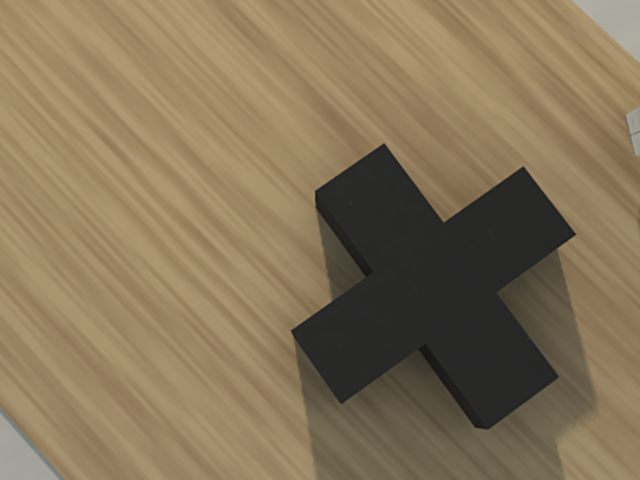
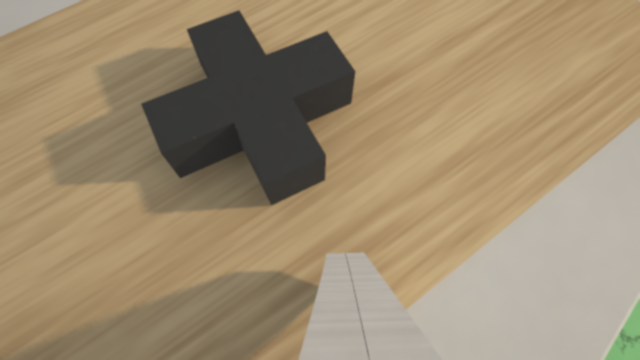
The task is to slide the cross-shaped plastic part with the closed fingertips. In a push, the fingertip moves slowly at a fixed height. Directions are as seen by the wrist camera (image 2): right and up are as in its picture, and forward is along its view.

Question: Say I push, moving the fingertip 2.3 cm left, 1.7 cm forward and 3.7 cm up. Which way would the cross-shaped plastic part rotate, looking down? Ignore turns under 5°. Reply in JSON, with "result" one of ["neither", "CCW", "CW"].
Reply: {"result": "neither"}

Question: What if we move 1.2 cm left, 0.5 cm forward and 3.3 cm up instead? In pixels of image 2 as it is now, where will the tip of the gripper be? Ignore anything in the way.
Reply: (310, 170)

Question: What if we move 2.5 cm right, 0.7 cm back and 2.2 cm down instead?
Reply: (423, 341)
